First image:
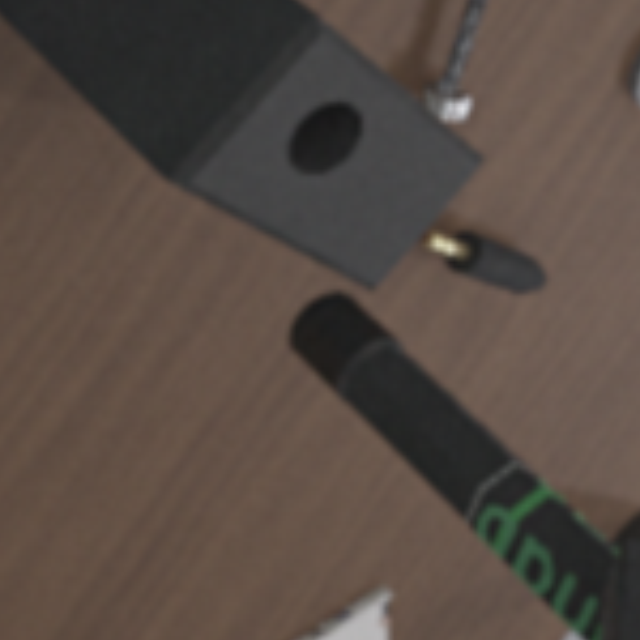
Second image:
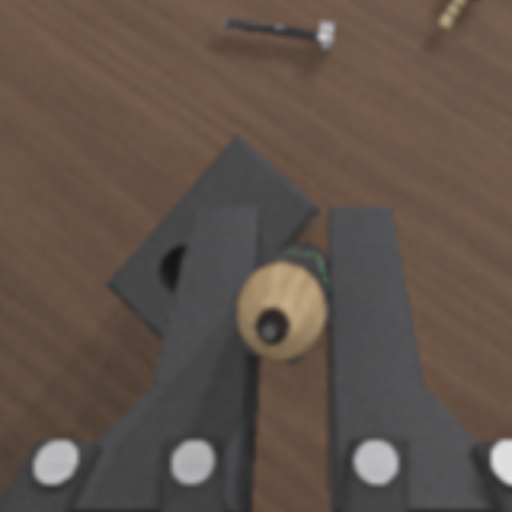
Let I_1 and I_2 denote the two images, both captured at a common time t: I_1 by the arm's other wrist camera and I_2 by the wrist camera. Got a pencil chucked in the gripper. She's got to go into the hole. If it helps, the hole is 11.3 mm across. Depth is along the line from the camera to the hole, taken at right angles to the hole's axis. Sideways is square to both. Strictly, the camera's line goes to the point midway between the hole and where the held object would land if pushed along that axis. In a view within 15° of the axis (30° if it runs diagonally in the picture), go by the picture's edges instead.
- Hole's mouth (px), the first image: [326, 138]
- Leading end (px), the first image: [318, 319]
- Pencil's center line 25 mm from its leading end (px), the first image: [427, 425]
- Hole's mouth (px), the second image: [183, 270]
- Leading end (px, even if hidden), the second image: [305, 268]
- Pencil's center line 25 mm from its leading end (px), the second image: [302, 273]
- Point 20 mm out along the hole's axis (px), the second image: [169, 274]
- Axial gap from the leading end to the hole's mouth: 3 mm
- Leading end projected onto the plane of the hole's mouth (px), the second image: [305, 267]
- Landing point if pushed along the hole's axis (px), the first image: [304, 305]

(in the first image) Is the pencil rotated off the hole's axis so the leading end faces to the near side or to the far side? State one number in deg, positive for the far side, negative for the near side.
0

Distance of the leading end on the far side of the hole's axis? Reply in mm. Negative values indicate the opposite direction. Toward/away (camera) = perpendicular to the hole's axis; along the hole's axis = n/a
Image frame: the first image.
+22

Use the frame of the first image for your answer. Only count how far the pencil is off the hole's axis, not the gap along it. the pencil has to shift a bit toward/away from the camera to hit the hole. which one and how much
toward, 22 mm
